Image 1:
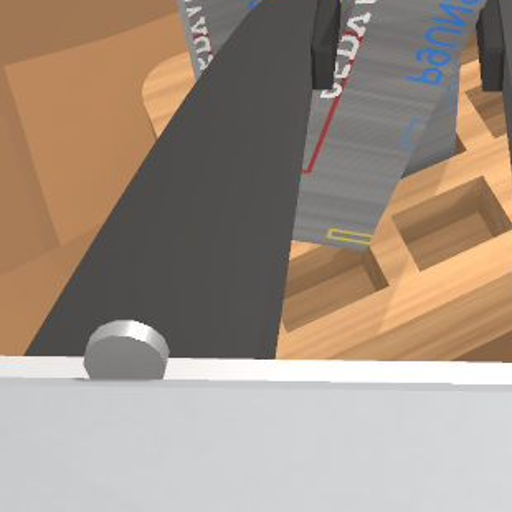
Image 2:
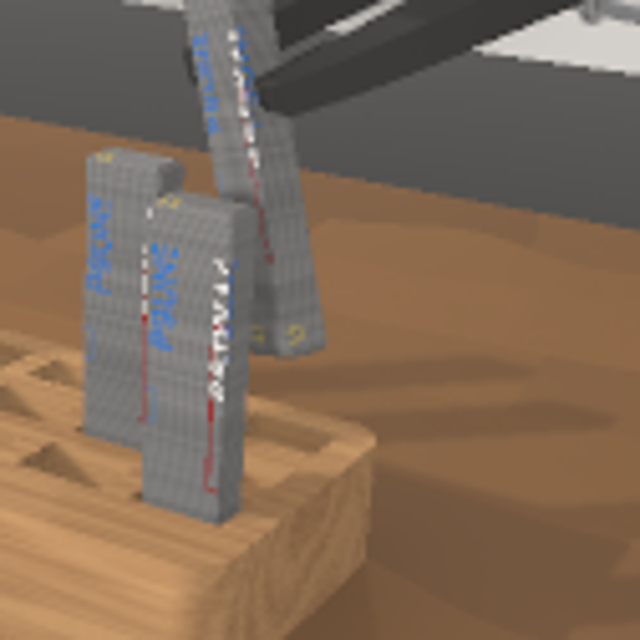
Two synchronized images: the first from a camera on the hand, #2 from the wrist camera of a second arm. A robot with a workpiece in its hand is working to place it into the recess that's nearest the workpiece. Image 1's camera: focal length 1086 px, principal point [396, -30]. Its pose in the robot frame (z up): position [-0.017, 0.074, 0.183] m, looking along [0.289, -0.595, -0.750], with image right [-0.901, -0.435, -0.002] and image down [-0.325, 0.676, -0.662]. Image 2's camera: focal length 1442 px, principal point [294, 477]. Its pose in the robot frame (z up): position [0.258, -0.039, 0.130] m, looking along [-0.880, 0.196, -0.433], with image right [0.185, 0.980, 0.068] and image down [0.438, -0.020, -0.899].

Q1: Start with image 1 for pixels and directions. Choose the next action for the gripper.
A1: Swing the workpiece's rear end 17° left and 2° closer to the camera, pivoting on its tip. Twist it 27° counterclockwise, as seen from its rear end. Then guide it straight in.
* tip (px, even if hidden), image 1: [317, 224]
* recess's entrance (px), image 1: [325, 279]
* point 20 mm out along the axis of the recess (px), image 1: [317, 215]
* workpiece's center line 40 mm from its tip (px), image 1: [392, 44]
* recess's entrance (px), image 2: [284, 433]
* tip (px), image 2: [287, 352]
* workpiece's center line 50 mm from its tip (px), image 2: [236, 57]
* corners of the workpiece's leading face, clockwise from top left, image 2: [254, 354], [281, 346], [321, 350], [293, 358]
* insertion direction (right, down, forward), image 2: [-0.07, 0.90, 0.43]
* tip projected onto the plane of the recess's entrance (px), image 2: [281, 435]
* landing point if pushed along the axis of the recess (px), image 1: [322, 273]
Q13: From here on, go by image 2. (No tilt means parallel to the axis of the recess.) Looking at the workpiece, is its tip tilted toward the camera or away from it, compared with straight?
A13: toward
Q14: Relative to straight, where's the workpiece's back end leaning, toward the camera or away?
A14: It's leaning away from the camera.
